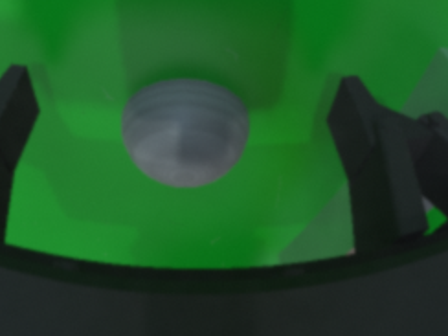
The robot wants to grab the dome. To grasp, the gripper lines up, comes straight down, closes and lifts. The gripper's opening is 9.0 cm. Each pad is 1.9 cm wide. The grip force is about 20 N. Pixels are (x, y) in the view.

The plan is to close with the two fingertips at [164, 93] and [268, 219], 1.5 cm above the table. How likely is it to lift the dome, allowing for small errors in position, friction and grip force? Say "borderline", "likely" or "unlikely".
borderline
